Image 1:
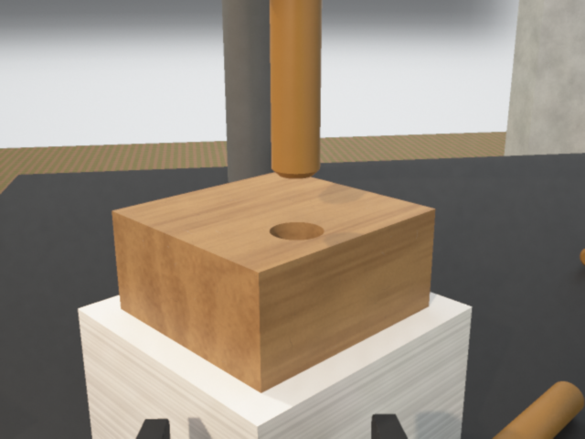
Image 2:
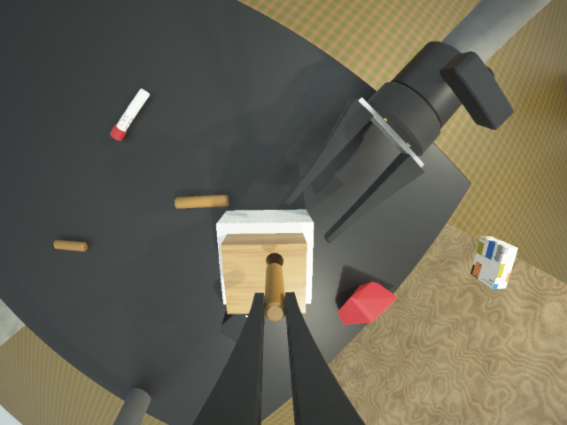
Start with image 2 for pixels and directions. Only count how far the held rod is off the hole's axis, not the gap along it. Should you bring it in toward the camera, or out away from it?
In toward the camera
